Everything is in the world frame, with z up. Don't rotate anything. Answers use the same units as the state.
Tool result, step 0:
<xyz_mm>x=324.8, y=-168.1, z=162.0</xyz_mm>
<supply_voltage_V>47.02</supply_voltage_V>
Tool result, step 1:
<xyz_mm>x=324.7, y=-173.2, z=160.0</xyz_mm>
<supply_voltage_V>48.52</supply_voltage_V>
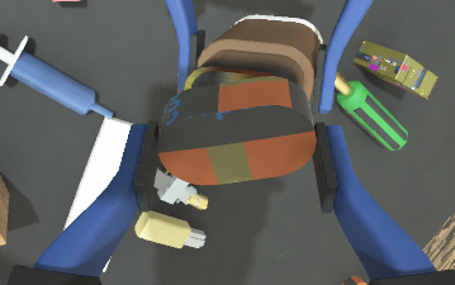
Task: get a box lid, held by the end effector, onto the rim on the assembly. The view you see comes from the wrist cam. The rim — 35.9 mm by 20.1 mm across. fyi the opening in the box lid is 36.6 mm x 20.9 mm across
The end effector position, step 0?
x=324.8, y=-168.1, z=162.0
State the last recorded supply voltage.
48.52 V
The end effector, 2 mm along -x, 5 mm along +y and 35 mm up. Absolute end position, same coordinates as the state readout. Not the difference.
x=322.7, y=-168.2, z=195.0
